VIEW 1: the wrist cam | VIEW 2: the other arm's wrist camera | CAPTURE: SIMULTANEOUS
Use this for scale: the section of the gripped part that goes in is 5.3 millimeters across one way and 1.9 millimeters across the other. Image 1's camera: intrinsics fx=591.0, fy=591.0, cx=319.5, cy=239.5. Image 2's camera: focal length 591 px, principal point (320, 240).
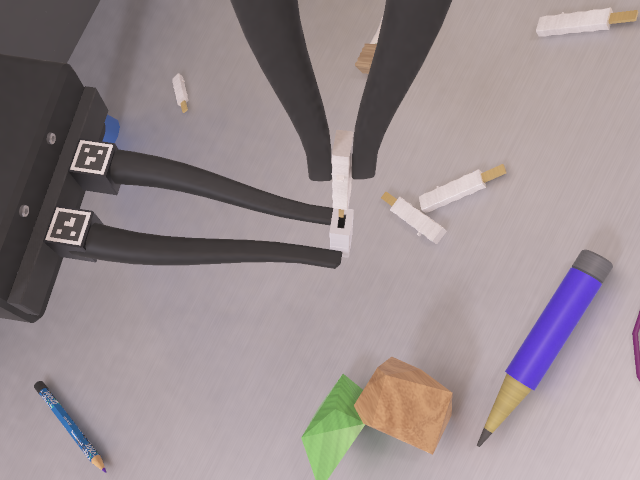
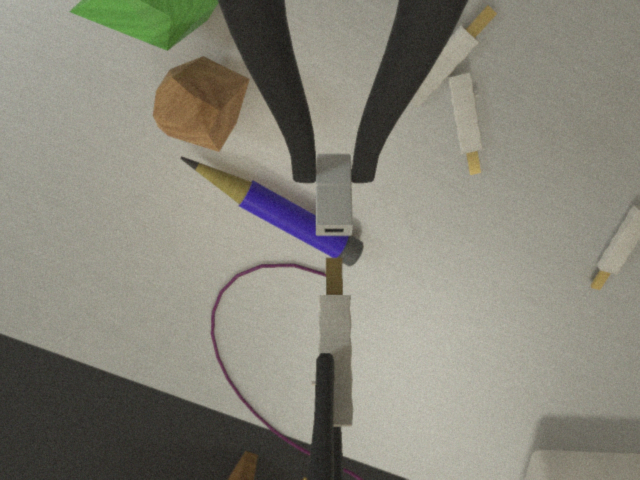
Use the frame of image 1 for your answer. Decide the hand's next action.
It's lined up and straight, so push it straight in.
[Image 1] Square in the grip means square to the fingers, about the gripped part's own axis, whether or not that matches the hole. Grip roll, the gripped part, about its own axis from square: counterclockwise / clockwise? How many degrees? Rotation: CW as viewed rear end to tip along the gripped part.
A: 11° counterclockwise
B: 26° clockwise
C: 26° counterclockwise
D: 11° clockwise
D
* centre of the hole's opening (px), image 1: (341, 221)
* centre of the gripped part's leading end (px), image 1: (341, 211)
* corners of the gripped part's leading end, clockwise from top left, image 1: (340, 205), (345, 205), (343, 217), (338, 217)
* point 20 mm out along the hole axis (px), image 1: (342, 199)
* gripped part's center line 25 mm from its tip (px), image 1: (342, 181)
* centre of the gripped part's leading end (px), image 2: (334, 258)
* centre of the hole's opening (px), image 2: (334, 230)
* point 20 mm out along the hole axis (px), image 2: (334, 289)
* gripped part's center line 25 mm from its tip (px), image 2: (334, 335)
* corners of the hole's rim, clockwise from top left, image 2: (325, 229), (343, 229), (342, 231), (325, 231)
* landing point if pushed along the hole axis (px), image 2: (333, 230)
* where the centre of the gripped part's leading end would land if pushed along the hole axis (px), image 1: (341, 221)
